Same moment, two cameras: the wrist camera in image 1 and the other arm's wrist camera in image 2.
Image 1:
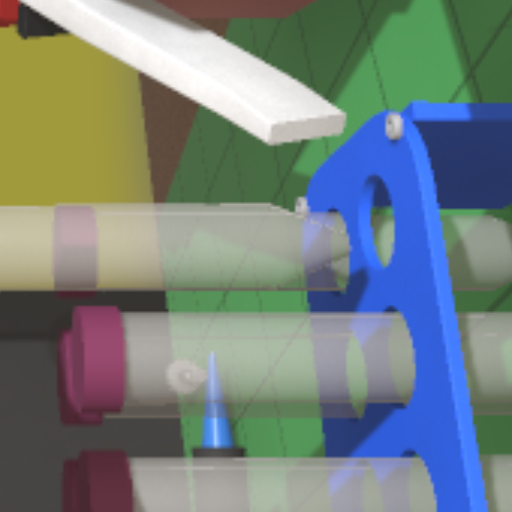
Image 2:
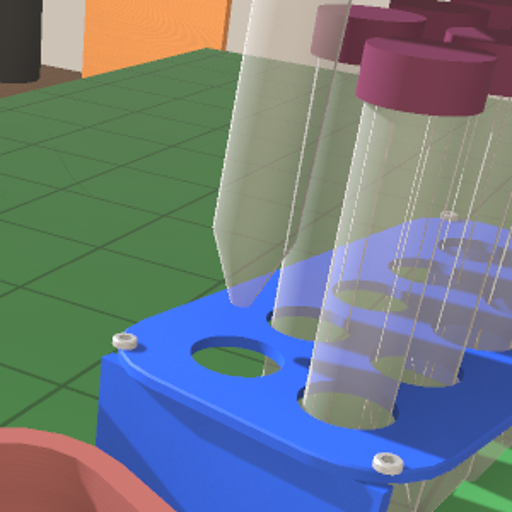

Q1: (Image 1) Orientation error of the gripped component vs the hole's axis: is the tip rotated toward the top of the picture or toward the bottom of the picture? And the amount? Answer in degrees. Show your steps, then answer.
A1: Tip at (347, 245)
50 mm back along its center line: (47, 247)
If it were straight, that would be at (49, 245)
The difference has a component of 2.7 px toward the bottom of the picture
At about 6.13 px/mm, that's 2.7 / 6.13 = 0.4 mm
Its back end leans asin(0.4 / 50) = 0° that way
=> 0 degrees

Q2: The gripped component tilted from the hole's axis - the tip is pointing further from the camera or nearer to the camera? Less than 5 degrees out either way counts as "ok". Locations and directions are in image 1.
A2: ok

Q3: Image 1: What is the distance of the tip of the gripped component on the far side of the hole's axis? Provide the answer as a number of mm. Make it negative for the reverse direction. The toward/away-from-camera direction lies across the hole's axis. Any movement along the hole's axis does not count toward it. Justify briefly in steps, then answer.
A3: Image 1: tip at (347, 245), hole at (375, 222)
Image 2: tip at (240, 302), hole at (237, 355)
Let g be the gap along the axis, d the offset away from image 1's camera, and s the offset downward in image 1
s ≈ 3.7 mm
In image 1 it looks 4.8 mm out along the axis: 0.94 g + 0.35 d = 4.8
In image 2 it looks -0.9 mm across the axis (right is positive): 0.68 d + 0.73 s = -0.9
Solving: g = 7.1 mm, d = -5.3 mm
=> -5.3

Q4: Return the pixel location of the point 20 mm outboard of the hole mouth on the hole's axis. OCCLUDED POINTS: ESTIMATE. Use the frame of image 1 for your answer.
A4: (261, 222)

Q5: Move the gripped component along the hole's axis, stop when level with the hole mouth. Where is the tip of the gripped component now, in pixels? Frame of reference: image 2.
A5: (234, 340)

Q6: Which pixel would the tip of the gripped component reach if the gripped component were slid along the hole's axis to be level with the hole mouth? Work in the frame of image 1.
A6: (388, 245)

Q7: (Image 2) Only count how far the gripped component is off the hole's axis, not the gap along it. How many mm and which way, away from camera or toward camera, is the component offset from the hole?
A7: 6.4 mm away from the camera.
